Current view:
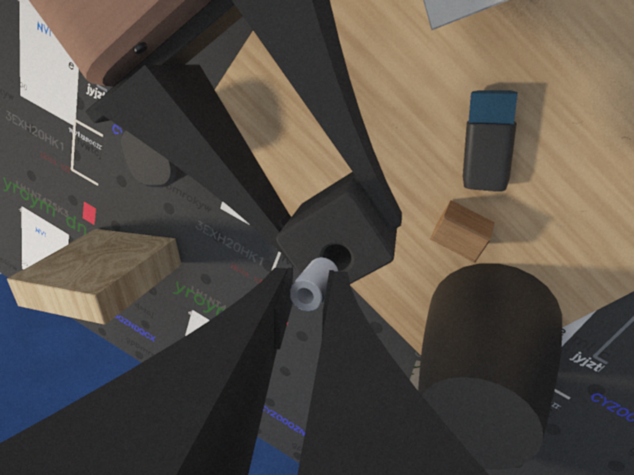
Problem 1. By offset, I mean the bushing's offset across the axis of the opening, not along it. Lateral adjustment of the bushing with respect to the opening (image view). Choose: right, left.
Right
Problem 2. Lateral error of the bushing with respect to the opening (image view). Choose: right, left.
Left
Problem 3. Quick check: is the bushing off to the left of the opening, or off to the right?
It's off to the left.
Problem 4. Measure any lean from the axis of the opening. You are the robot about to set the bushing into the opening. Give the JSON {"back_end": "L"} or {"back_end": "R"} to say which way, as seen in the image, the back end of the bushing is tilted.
{"back_end": "L"}
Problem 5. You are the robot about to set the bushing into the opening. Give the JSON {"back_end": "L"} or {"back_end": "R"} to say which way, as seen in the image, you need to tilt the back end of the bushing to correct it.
{"back_end": "R"}
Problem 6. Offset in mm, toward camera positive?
1.3 mm
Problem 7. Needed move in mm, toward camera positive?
-1.3 mm
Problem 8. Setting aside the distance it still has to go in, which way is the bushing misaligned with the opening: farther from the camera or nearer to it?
Nearer
